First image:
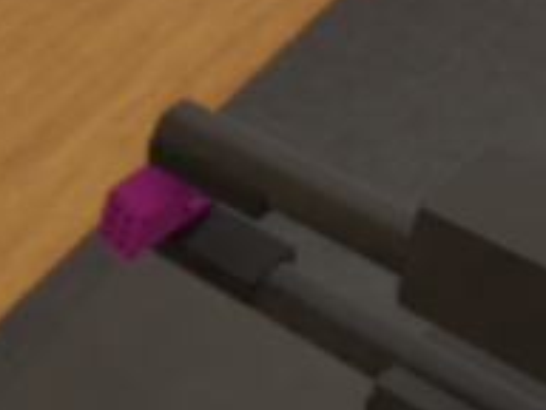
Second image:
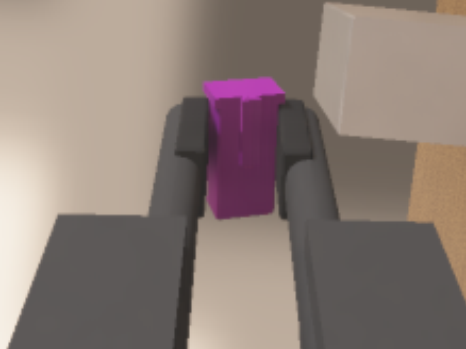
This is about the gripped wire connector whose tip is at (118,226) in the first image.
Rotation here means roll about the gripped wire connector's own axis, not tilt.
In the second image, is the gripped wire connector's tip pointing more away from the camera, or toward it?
away
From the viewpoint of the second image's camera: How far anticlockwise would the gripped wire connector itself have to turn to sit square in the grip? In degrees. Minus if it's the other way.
-15.7
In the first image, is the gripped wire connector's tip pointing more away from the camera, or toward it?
toward
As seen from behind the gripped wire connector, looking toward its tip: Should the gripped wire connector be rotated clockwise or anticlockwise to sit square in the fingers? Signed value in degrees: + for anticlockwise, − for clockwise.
-15.7
